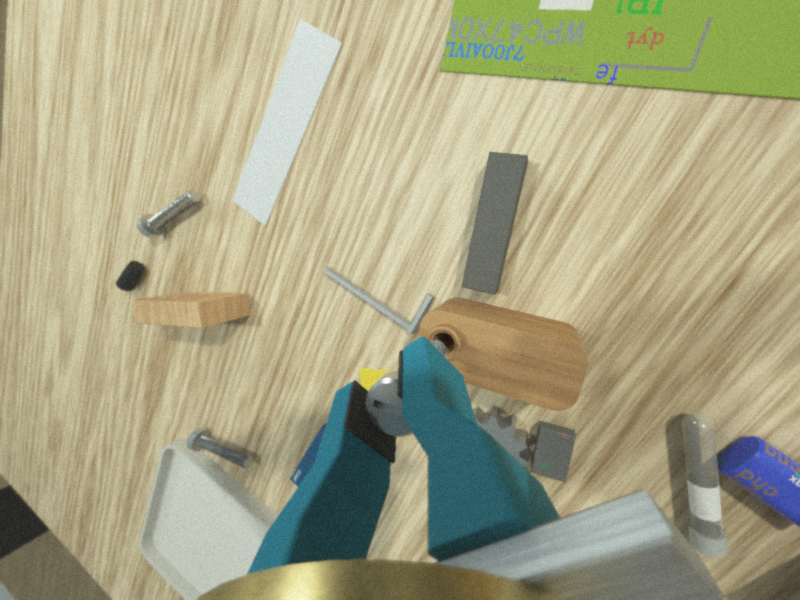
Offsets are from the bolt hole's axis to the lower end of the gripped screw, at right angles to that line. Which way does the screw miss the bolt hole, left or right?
left

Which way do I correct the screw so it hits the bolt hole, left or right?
right

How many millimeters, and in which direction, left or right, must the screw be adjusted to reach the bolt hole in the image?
1 mm, right

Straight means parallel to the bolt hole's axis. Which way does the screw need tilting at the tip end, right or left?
Right
